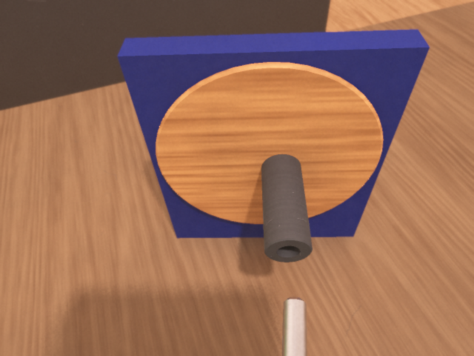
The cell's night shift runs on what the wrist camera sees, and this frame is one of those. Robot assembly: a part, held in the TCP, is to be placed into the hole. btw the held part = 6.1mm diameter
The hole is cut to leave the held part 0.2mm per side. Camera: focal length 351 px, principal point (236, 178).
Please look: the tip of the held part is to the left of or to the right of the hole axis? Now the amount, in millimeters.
0.6 mm right

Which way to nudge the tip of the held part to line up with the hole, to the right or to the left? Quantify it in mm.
0.6 mm left

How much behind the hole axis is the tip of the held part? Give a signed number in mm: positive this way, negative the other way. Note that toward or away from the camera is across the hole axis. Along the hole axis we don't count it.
6.0

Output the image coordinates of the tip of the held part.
(294, 299)

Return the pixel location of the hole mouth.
(288, 251)

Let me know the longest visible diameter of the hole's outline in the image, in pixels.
24

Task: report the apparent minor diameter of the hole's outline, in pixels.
11

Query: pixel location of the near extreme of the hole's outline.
(287, 246)

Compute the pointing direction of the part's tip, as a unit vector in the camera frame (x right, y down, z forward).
[0.11, -0.75, 0.65]

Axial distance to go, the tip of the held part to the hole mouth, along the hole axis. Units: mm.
11.2 mm

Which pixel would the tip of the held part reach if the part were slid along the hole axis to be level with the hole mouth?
(291, 261)
